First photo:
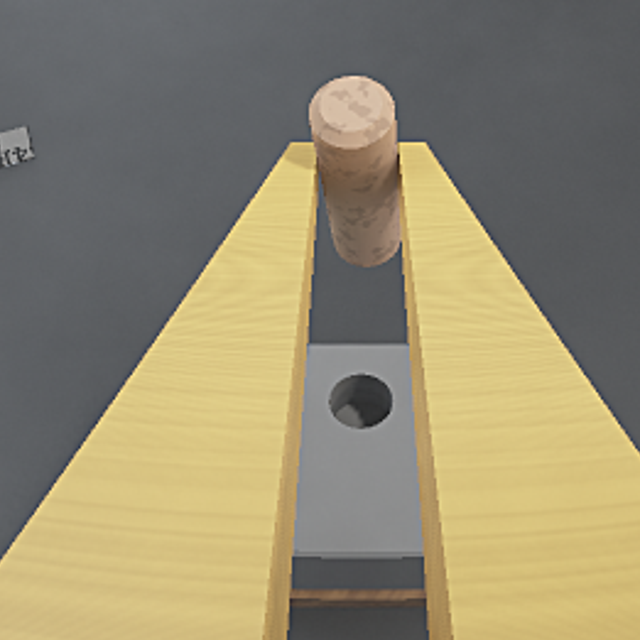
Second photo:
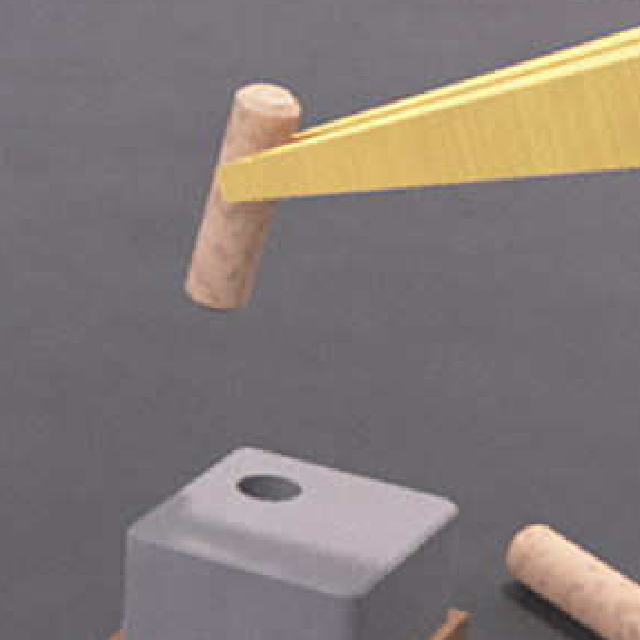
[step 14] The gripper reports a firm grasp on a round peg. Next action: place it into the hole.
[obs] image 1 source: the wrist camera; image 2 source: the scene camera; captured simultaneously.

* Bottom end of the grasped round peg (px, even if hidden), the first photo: (367, 240)
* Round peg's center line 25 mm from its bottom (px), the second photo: (240, 204)
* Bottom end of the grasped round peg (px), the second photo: (214, 300)
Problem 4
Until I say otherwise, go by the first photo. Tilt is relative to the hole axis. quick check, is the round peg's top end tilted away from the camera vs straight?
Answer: no
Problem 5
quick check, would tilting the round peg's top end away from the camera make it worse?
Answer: no
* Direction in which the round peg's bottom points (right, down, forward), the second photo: [-0.18, 0.89, 0.42]
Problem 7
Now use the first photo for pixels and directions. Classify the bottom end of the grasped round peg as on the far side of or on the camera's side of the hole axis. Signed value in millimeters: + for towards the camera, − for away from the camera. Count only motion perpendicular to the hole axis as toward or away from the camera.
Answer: -17
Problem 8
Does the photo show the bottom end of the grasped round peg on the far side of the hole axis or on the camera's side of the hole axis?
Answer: Far side
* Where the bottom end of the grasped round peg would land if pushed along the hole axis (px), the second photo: (204, 467)
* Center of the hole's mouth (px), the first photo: (360, 401)
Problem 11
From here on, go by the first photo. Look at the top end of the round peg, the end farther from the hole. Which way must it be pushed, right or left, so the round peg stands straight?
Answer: Right
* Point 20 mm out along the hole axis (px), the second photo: (274, 405)
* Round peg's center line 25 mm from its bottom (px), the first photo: (360, 184)
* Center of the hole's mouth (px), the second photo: (269, 487)
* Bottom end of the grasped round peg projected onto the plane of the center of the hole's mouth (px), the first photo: (368, 339)
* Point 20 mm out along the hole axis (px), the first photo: (359, 359)
